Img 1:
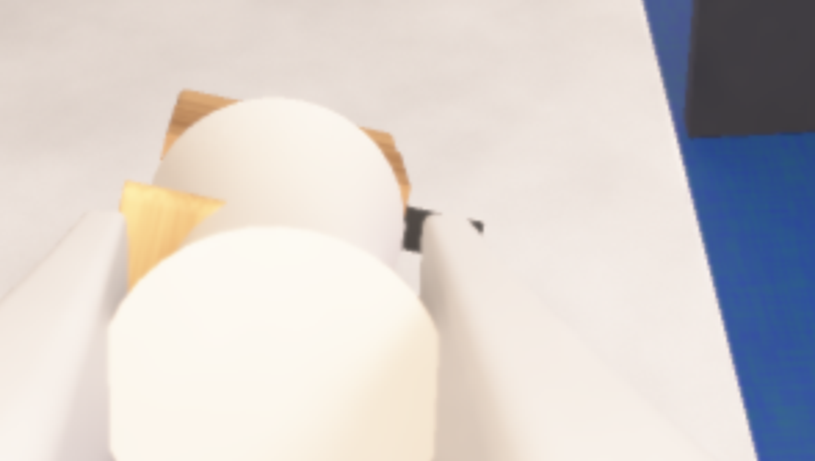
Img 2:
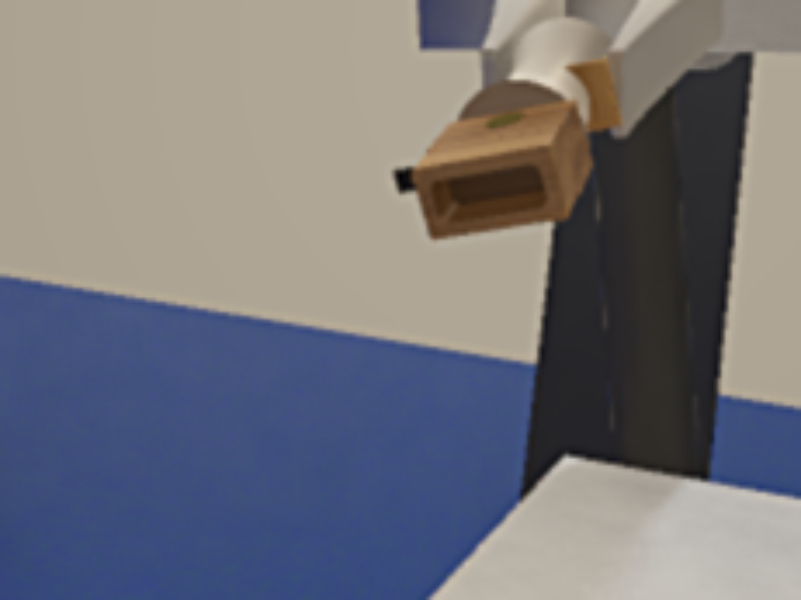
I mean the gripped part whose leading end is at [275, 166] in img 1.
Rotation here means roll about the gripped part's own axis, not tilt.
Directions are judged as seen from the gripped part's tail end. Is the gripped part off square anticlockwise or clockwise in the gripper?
Clockwise
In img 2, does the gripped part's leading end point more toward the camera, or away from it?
Toward
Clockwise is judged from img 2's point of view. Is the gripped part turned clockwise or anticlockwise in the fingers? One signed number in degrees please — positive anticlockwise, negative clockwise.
+12
